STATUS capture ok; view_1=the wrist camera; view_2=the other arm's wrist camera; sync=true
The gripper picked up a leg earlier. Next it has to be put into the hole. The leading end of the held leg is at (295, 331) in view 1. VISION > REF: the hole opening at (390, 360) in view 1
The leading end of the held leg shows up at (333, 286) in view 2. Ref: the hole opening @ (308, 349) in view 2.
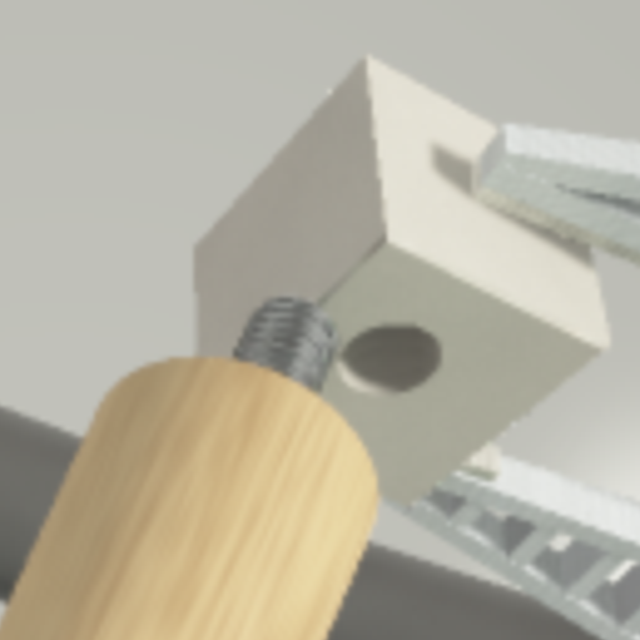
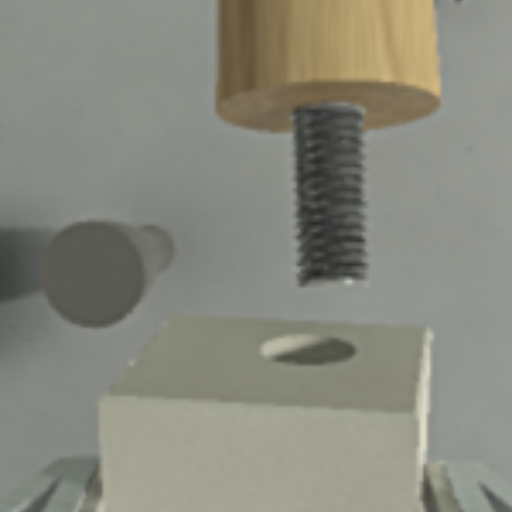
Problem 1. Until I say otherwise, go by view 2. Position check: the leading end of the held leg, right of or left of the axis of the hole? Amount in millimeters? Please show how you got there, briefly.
Tip at (333, 286), hole at (308, 349)
Gap along the axis ≈ 4.0 mm
Pushed straight in, it lands at (332, 315)
Its miss has a component of 23.5 px right
Scale that way ≈ 7.96 px/mm
Offset = 23.5 / 7.96 = 3.0 mm
Answer: Right, 3.0 mm
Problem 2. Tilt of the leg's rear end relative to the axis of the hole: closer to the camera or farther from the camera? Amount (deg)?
Farther, 20°
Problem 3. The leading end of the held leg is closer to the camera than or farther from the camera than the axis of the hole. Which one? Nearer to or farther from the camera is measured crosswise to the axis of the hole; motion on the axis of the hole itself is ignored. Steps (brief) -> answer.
View 2: tip at (333, 286), hole at (308, 349)
View 1: tip at (295, 331), hole at (390, 360)
Let g be the gap along the axis, d the offset away from view 2's camera, and s the offset to the right in view 2
s ≈ 3.0 mm
In view 2 it looks 8.2 mm out along the axis: 0.95 g + 0.31 d = 8.2
In view 1 it looks -9.5 mm across the axis (right is positive): -0.8 d + 0.61 s = -9.5
Solving: g = 4.0 mm, d = 14.2 mm
Answer: Farther
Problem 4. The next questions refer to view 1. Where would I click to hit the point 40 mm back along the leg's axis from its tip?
(178, 595)
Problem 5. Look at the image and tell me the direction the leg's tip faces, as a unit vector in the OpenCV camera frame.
[0.35, -0.73, 0.59]
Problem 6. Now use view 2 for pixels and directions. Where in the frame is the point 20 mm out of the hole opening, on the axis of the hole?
(310, 184)
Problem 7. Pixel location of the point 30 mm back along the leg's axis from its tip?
(326, 59)
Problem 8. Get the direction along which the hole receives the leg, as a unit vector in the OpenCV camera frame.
[0.00, 0.95, 0.31]
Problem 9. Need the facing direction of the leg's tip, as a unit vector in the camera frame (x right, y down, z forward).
[0.03, 1.00, -0.04]
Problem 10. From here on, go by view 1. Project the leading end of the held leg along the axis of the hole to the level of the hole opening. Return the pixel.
(292, 304)
